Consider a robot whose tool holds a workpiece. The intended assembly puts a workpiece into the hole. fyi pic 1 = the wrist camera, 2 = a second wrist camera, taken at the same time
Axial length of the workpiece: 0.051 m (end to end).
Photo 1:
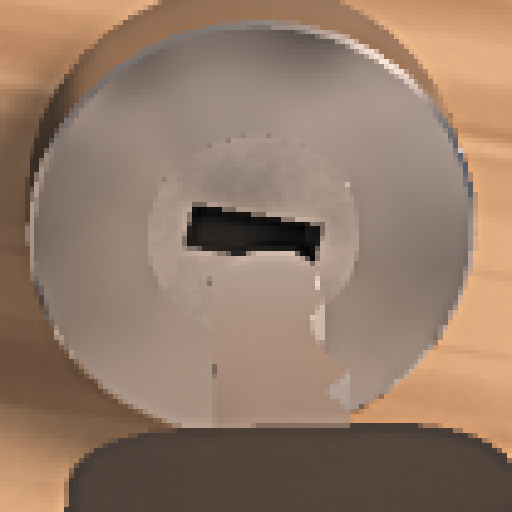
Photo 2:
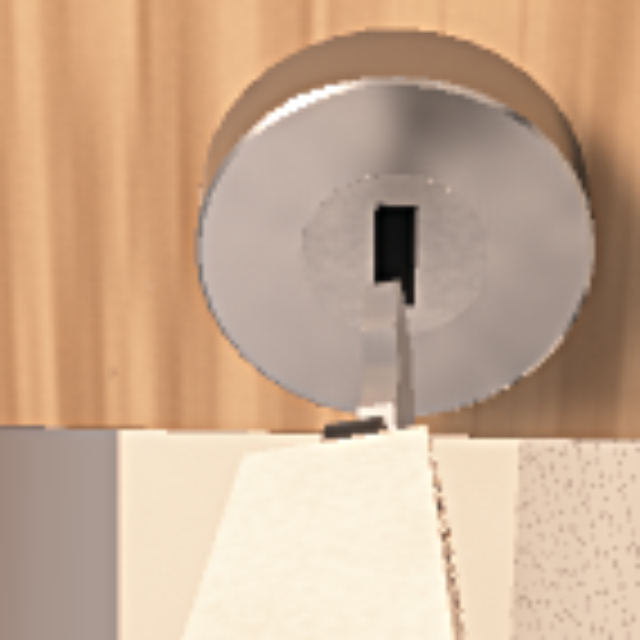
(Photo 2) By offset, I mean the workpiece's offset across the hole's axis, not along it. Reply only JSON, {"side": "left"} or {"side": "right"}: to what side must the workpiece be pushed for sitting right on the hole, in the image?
{"side": "right"}

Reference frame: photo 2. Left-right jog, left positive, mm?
-0.7 mm

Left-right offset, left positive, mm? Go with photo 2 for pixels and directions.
0.7 mm

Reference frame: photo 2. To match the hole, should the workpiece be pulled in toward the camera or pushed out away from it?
Pushed out

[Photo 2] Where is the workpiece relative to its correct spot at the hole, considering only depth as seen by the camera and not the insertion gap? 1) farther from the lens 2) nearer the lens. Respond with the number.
2

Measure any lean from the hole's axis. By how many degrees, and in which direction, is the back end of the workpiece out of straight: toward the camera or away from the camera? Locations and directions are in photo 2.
2°, away from the camera

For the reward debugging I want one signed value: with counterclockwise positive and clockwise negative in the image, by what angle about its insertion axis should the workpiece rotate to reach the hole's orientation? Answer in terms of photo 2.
-13°

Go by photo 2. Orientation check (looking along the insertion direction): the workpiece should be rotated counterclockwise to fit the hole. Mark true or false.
False

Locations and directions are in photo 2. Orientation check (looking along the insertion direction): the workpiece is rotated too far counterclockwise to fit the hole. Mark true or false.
True
